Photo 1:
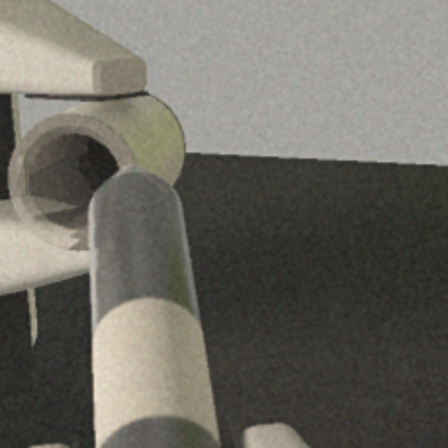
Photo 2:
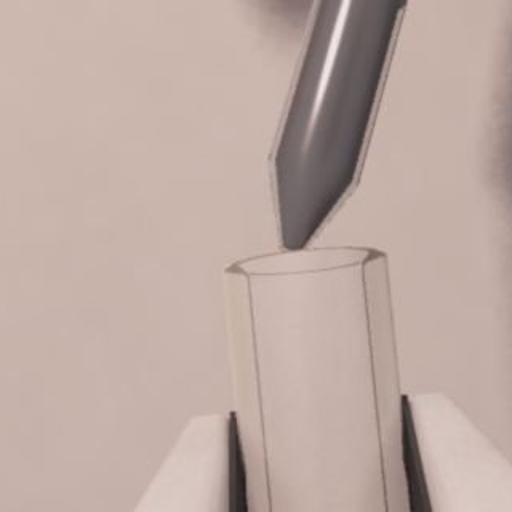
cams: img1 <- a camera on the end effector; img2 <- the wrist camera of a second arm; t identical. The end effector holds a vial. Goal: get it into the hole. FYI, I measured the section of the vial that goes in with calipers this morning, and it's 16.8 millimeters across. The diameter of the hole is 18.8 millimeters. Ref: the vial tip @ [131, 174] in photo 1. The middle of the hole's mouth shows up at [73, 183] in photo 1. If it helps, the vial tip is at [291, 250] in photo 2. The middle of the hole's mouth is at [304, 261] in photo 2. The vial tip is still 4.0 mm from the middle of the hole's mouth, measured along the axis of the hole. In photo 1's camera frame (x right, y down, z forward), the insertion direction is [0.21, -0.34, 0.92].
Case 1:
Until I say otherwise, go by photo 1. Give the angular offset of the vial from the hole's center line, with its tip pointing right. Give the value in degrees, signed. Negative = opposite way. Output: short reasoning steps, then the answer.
Tip at [131, 174]
50 mm back along its center line: [146, 327]
If it were straight, that would be at [61, 225]
The difference has a component of 77.6 px right
At about 6.42 px/mm, that's 77.6 / 6.42 = 12.1 mm
Its back end leans asin(12.1 / 50) = 14° that way, so its tip points left
=> -14
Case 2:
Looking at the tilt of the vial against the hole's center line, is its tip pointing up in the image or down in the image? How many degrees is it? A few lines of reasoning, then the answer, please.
Tip at [131, 174]
50 mm back along its center line: [146, 327]
If it were straight, that would be at [61, 225]
The difference has a component of 105.0 px down in the image
At about 6.45 px/mm, that's 105.0 / 6.45 = 16.3 mm
Its back end leans asin(16.3 / 50) = 19° that way, so its tip points up in the image
=> 19° up
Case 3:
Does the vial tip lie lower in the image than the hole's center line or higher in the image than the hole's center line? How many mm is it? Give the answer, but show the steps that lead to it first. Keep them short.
Tip at [131, 174], hole at [73, 183]
Gap along the axis ≈ 4.0 mm
Pushed straight in, it lands at [136, 171]
Its miss has a component of 14.6 px up in the image
Scale that way ≈ 5.25 px/mm
Offset = 14.6 / 5.25 = 2.8 mm
=> 2.8 mm higher
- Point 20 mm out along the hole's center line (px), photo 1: [44, 201]
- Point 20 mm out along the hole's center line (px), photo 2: [292, 138]
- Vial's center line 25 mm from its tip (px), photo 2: [326, 124]
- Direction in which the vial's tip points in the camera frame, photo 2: [-0.26, 0.94, -0.23]
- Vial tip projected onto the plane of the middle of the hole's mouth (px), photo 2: [293, 273]
